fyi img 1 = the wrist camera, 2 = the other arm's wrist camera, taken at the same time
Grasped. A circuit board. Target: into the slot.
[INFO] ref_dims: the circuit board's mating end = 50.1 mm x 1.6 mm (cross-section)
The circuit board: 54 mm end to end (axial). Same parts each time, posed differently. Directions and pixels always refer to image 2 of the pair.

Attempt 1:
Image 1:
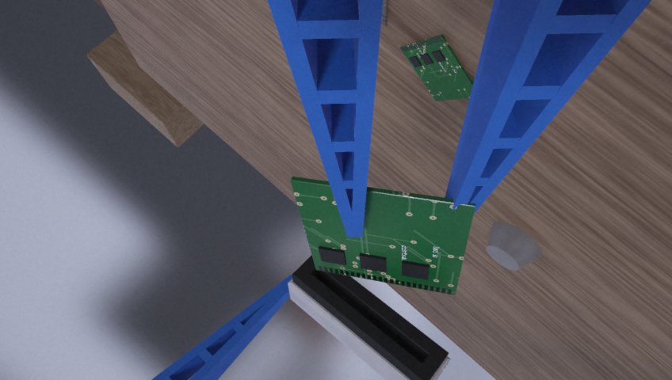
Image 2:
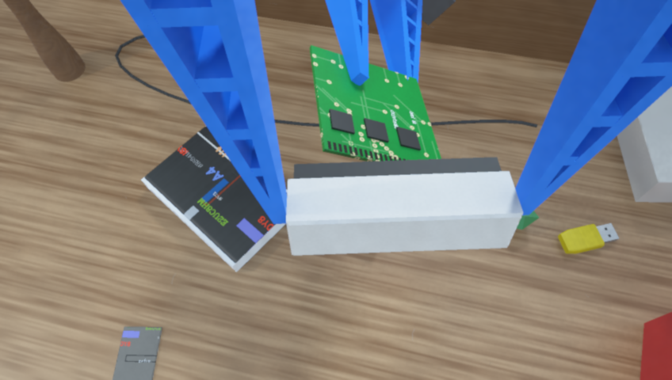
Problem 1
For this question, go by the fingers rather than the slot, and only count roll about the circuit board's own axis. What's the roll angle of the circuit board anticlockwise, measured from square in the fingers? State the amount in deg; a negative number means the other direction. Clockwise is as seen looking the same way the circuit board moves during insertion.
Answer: -15

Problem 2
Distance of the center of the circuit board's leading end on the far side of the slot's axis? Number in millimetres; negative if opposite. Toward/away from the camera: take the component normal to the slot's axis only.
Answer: 8.6

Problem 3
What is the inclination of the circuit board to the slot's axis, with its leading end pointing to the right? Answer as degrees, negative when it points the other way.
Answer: 4

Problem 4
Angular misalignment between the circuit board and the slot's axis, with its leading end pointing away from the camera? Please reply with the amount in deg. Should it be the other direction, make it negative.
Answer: 5
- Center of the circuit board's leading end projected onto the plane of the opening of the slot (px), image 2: (392, 191)

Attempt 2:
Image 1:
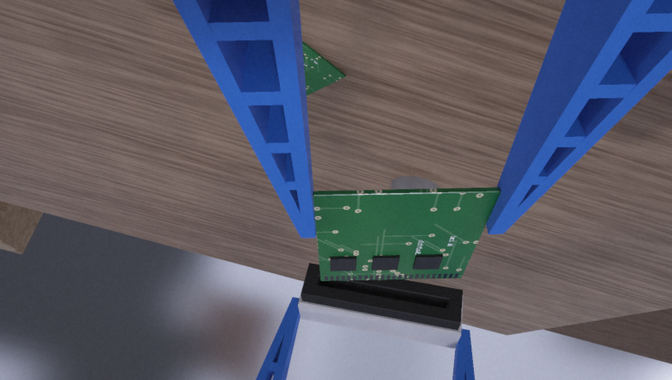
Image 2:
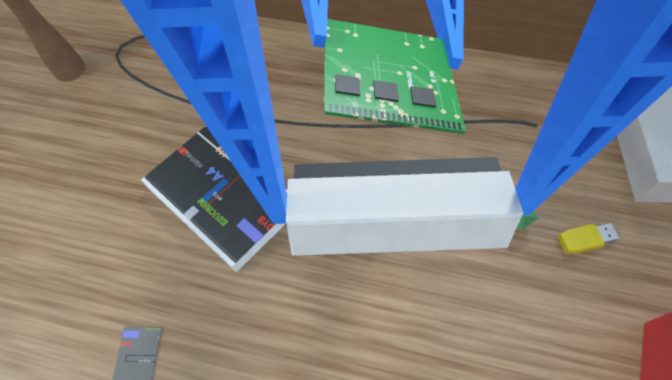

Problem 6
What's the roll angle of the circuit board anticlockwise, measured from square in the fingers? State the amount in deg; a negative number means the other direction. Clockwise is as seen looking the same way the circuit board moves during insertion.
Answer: 0

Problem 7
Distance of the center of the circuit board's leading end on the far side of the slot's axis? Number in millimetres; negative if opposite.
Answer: -3.0

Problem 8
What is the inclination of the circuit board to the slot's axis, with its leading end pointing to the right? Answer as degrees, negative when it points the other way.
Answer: -1

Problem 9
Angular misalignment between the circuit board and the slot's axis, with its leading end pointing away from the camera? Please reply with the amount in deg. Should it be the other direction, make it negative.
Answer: 1
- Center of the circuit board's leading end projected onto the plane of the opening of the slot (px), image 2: (403, 167)

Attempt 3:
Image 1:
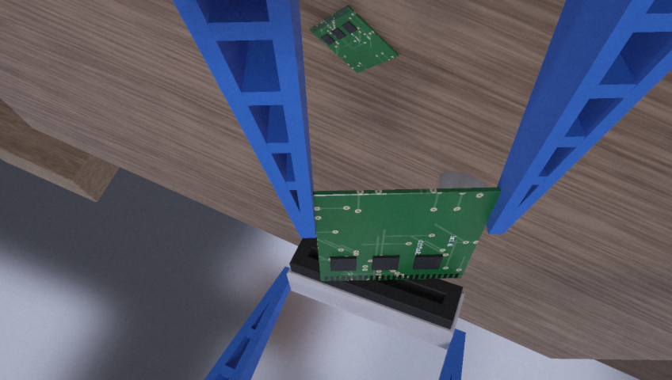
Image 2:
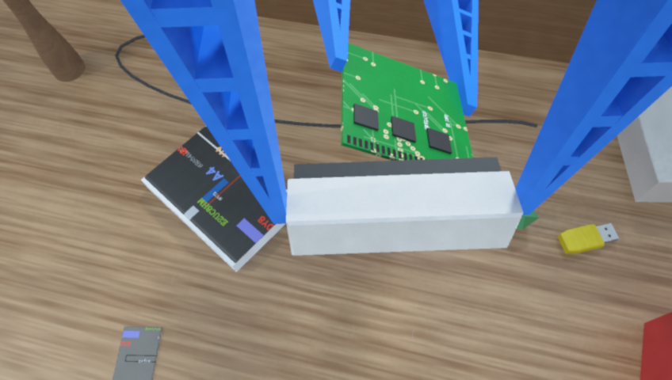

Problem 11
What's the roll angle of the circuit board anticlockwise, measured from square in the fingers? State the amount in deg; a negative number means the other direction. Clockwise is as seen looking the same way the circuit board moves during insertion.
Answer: 0

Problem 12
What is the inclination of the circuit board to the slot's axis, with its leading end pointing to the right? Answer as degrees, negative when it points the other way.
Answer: -2
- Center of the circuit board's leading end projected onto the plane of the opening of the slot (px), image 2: (414, 172)

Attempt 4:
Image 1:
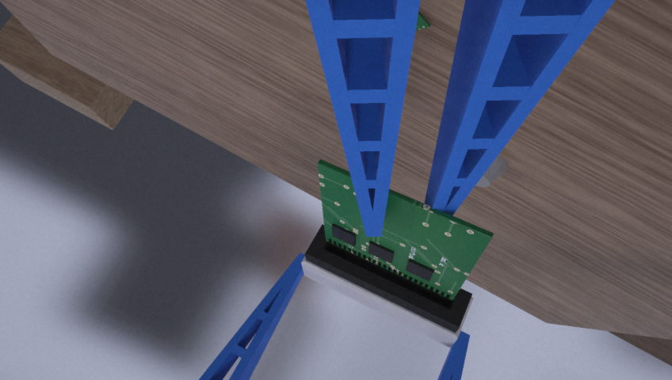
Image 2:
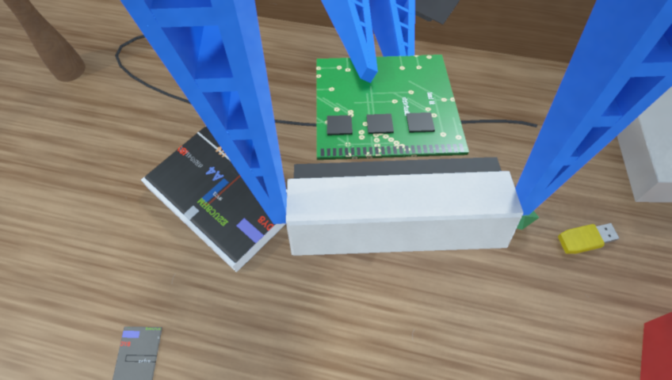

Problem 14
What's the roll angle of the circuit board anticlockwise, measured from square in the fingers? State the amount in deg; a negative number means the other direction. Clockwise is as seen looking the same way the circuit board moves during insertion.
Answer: -28

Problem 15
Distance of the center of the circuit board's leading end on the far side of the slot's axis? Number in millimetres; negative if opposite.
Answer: -0.6

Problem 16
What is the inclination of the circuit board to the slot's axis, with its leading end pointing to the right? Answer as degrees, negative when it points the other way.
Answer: 0

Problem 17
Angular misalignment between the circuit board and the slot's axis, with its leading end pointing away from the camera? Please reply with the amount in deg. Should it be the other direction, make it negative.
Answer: 0
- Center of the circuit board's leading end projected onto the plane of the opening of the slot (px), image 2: (394, 173)

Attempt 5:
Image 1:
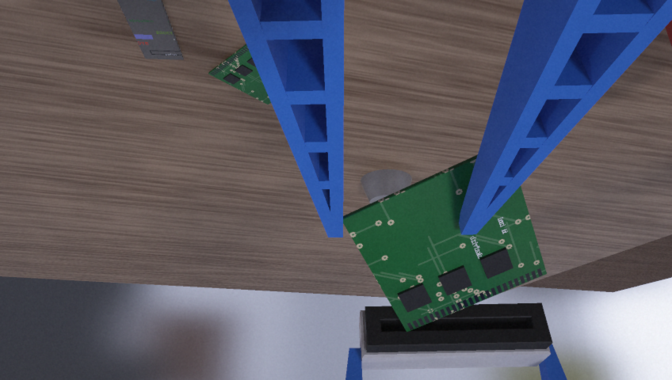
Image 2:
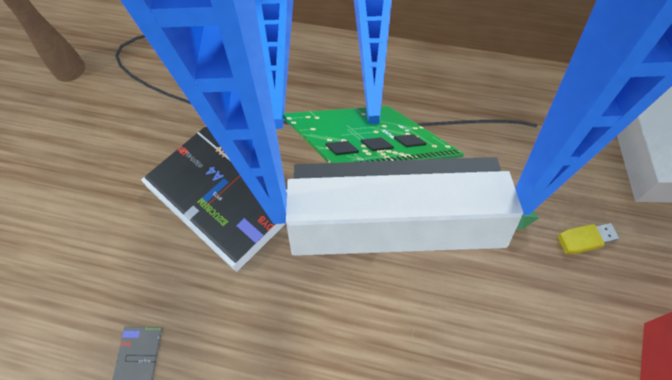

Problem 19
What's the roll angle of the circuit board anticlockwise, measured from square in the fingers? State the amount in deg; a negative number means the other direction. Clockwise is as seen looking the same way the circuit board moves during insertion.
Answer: 7

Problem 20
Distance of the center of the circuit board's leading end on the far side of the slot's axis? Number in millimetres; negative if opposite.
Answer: 5.0

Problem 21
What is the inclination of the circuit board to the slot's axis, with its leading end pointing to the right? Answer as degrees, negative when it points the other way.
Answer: 27

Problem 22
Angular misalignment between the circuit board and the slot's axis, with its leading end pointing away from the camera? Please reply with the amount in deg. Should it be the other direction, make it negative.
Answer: -15
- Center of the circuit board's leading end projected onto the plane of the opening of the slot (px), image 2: (408, 182)
